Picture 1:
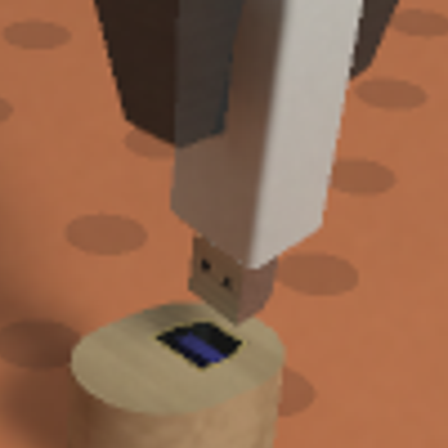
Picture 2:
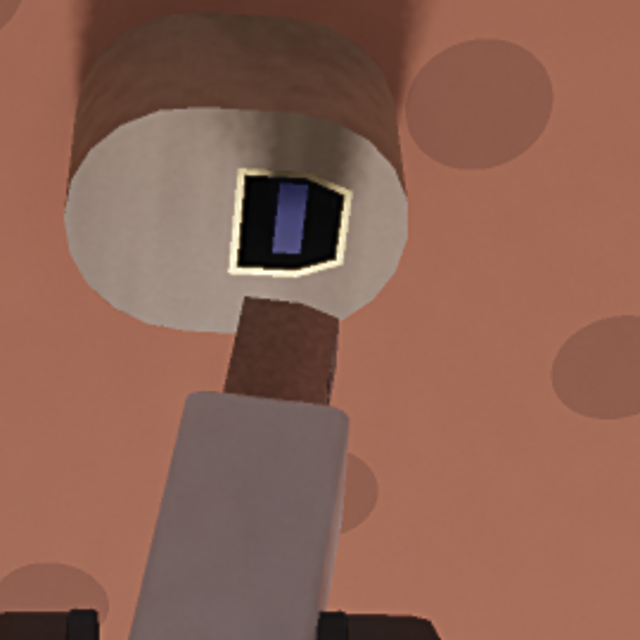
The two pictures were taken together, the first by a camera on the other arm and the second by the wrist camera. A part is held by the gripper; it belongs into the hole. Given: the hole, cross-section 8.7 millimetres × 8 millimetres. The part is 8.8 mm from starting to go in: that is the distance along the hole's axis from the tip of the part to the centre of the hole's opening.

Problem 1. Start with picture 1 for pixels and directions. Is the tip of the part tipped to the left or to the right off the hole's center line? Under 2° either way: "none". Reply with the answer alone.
none
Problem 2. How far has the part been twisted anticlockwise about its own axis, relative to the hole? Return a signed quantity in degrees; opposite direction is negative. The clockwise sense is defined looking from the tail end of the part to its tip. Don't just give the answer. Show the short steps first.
Across its tip, its midline runs from x=209, y=276 to x=258, y=313
Matched to the hole, that would run from x=211, y=275 to x=256, y=314
So it's rolled about 4° anticlockwise
Answer: 4
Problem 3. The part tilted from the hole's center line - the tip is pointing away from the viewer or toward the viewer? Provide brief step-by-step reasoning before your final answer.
If it were straight, the part would be seen about 59° from end-on
It's seen about 45° from end-on
Its tail end leans 59 - 45 = 14° toward the viewer, so its tip points away from the viewer
Answer: Away
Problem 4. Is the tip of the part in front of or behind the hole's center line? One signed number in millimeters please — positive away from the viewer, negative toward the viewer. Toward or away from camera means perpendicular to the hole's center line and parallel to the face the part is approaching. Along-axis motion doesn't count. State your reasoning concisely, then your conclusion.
Picture 1: tip at x=233, y=294, hole at x=202, y=342
Picture 2: tip at x=291, y=335, hole at x=290, y=224
Let g be the gap along the axis, d the offset away from picture 1's camera, and s the offset to the right in picture 1
s ≈ 3.2 mm
In picture 1 it looks 5.9 mm out along the axis: 0.84 g + 0.54 d = 5.9
In picture 2 it looks 8.4 mm out along the axis: 0.55 g - 0.5 d + 0.67 s = 8.4
Solving: g = 8.8 mm, d = -2.8 mm
Answer: -2.8
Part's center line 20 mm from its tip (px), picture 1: x=252, y=164
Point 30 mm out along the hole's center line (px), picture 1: x=222, y=115
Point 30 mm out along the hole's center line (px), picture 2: x=302, y=474
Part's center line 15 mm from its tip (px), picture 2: x=260, y=486
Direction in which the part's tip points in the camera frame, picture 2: [0.18, -0.81, 0.56]
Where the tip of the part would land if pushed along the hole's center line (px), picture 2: x=288, y=270
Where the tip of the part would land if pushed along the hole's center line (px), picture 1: x=227, y=357
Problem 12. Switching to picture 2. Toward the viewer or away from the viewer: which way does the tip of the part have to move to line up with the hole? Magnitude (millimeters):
4.3 mm toward
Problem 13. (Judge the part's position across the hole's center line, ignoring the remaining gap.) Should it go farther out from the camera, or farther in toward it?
Farther in toward the camera, 4.3 mm.
